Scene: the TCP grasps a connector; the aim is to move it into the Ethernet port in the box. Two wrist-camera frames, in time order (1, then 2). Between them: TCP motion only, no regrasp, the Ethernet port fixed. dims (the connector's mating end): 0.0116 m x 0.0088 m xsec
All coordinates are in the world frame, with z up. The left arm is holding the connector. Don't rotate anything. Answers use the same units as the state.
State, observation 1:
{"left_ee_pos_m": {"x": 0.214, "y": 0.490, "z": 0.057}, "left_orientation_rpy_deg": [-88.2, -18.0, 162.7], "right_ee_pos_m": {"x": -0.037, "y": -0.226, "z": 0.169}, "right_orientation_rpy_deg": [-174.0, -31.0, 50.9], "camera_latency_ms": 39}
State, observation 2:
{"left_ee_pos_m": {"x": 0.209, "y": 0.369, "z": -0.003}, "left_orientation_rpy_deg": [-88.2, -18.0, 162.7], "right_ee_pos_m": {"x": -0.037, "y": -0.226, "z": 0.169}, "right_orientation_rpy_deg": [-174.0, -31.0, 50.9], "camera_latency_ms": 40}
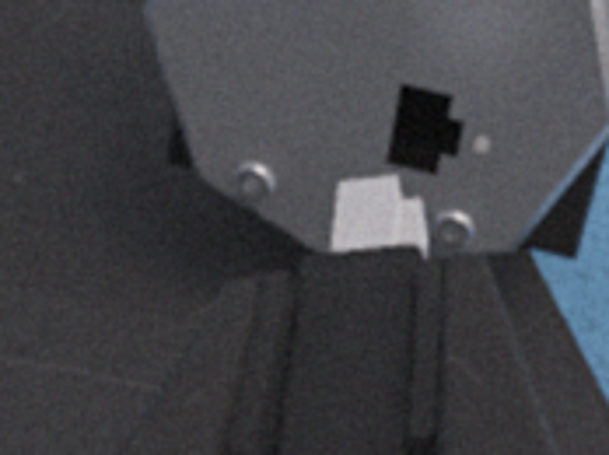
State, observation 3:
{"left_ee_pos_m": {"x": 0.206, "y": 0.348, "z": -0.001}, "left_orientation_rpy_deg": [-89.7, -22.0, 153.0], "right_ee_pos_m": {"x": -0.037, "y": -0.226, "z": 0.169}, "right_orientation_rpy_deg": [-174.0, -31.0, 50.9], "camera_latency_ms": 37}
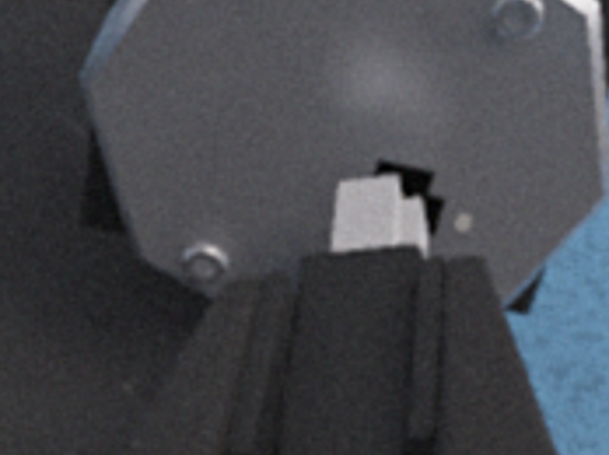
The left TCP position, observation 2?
{"x": 0.209, "y": 0.369, "z": -0.003}

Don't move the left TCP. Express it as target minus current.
{"x": 0.000, "y": 0.000, "z": 0.000}
